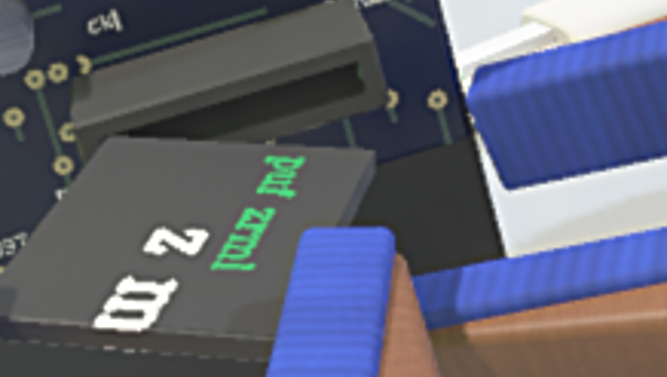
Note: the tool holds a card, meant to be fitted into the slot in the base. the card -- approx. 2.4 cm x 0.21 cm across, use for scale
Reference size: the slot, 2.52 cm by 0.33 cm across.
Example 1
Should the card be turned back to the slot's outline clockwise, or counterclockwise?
counterclockwise
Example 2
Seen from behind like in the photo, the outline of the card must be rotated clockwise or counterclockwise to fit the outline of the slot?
counterclockwise
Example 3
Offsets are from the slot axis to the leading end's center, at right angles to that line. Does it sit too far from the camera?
No.
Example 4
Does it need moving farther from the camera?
Yes.
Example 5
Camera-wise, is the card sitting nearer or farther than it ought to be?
nearer
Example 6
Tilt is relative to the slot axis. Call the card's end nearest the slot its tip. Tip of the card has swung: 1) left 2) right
2
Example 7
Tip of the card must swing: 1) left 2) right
1
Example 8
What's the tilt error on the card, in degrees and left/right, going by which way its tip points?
21.8° right
